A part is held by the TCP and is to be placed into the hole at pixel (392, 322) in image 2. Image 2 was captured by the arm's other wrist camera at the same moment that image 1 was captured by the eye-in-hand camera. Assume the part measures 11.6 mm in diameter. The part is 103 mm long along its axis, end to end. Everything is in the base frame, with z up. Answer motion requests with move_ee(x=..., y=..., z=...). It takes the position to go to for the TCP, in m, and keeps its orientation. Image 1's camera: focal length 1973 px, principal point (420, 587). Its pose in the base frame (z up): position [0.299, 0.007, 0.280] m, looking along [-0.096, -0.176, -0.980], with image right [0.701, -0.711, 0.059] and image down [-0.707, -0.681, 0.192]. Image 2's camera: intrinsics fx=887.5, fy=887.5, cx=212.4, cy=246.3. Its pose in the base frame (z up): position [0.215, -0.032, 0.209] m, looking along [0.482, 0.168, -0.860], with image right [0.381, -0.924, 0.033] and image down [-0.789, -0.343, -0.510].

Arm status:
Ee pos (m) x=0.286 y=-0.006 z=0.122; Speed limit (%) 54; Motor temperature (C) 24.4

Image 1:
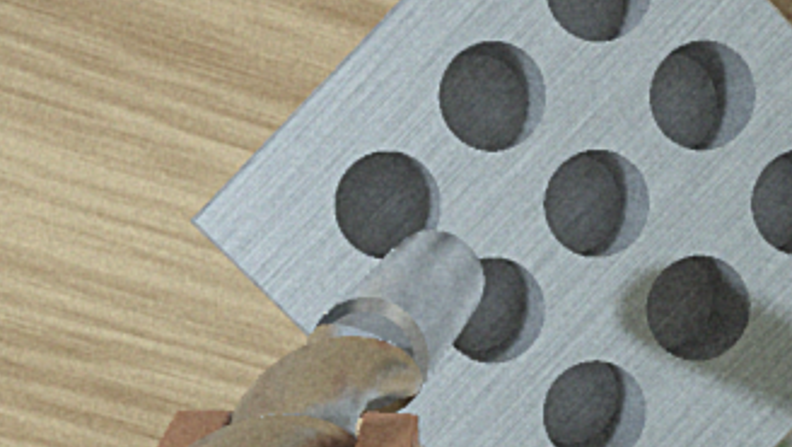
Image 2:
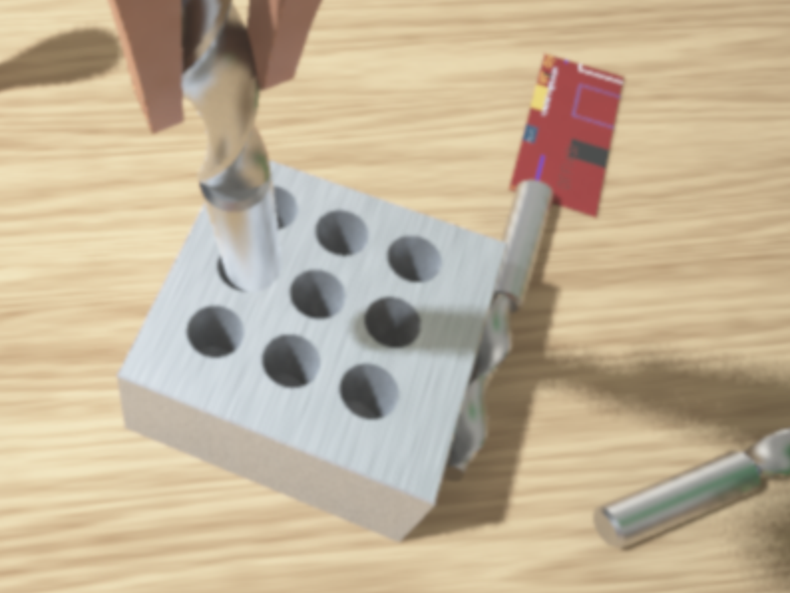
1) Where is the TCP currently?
x=0.286 y=-0.006 z=0.122
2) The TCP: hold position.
move_ee(x=0.286, y=-0.006, z=0.122)
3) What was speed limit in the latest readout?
54%
